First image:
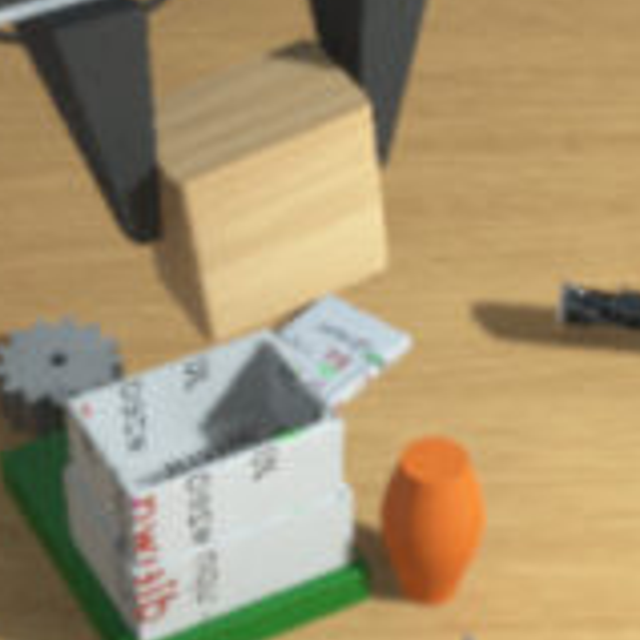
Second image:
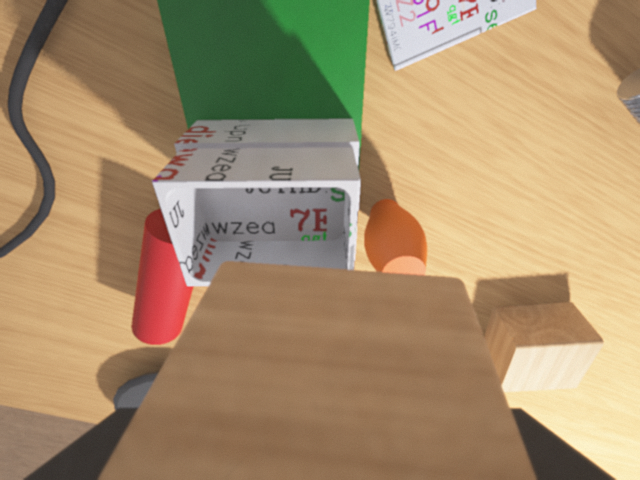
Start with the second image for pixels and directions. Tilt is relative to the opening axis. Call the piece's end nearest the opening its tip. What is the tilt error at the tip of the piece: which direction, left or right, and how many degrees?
Right, 6°

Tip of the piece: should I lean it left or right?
Left.

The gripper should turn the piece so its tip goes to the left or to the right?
So the tip goes to the left.

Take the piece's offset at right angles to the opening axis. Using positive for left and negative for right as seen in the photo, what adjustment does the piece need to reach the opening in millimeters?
+22.1 mm

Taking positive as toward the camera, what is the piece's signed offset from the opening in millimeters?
+5.1 mm

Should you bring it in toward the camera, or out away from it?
Out away from it

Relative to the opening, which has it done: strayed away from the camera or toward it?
toward
